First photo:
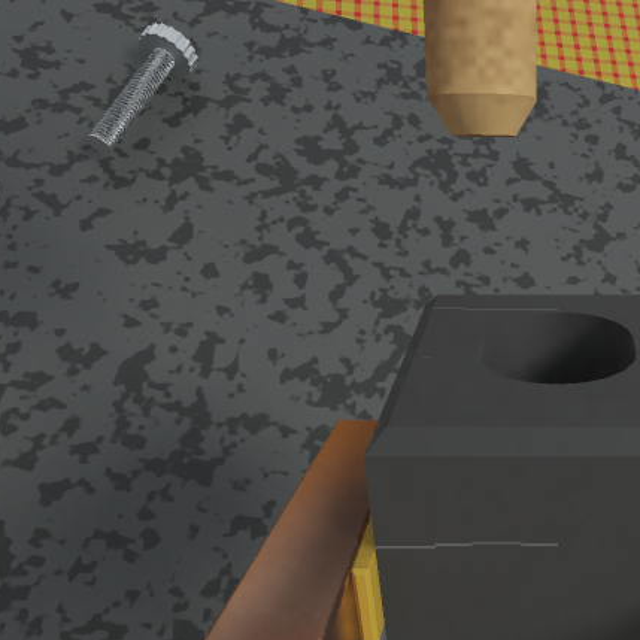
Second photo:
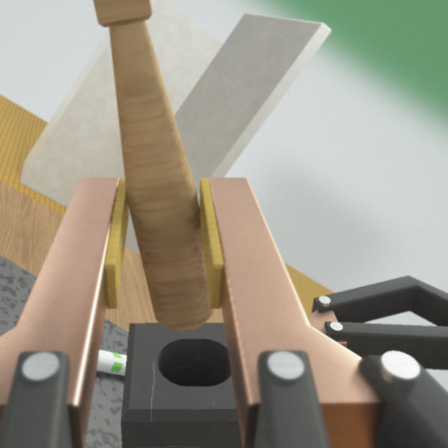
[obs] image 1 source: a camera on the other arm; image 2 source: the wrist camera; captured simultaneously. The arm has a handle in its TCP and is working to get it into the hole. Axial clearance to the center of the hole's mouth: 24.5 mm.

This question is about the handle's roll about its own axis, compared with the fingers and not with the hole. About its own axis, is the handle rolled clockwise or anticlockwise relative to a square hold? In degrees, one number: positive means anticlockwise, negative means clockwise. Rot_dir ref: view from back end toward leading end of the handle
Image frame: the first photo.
0
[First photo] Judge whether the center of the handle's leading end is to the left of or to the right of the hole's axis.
Left
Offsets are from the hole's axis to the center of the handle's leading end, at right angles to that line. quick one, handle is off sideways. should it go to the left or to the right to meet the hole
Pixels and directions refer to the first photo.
to the right
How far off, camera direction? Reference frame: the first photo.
4.0 mm too far from the camera.
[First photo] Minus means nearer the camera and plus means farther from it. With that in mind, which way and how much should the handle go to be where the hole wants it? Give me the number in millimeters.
-4.0 mm
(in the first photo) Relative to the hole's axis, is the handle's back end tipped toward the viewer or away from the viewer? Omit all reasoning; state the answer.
Away
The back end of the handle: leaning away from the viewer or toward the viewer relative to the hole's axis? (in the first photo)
Away
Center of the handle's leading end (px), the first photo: [483, 136]
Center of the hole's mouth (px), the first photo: [557, 344]
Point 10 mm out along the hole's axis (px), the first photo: [557, 267]
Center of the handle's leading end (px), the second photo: [187, 320]
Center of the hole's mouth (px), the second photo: [195, 361]
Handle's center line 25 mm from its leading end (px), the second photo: [171, 246]
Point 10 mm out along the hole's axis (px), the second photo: [196, 337]
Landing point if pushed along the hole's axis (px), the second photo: [185, 383]
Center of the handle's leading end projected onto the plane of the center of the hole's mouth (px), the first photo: [491, 334]
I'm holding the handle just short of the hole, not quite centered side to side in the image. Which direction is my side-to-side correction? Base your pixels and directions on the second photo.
Rightward.
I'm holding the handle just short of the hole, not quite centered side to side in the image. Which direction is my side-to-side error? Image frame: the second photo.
Leftward.
